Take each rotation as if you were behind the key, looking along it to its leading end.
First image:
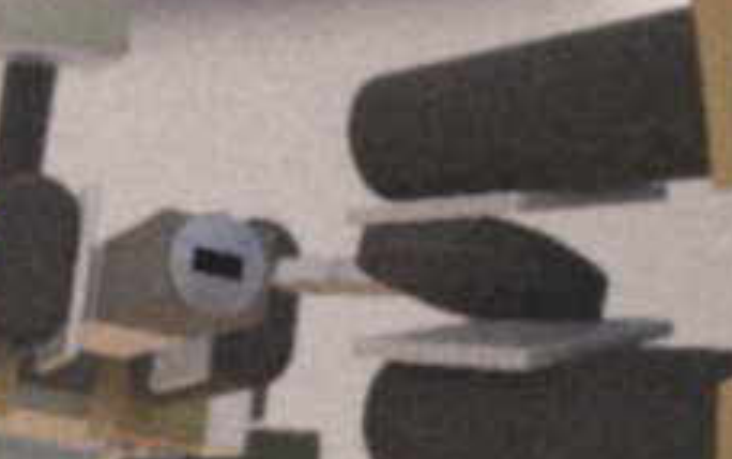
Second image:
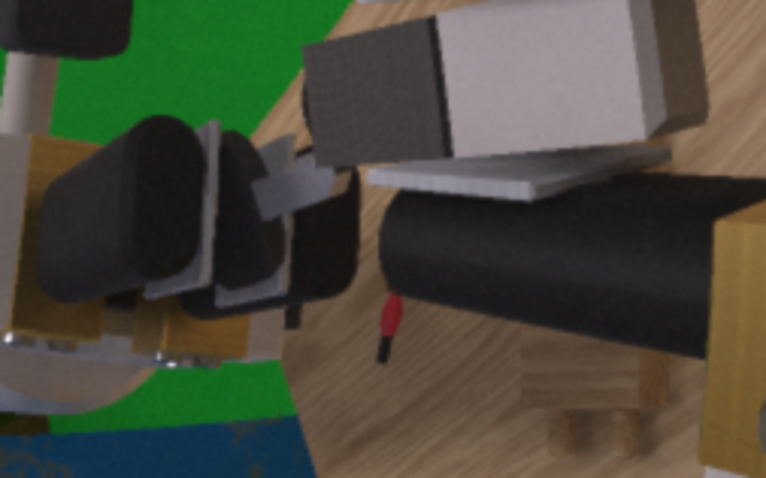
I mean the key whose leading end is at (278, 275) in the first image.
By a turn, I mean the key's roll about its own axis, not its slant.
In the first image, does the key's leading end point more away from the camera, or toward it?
away

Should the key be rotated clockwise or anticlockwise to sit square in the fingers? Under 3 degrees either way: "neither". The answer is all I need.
anticlockwise

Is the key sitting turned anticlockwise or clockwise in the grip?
clockwise

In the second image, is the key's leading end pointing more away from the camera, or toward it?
toward
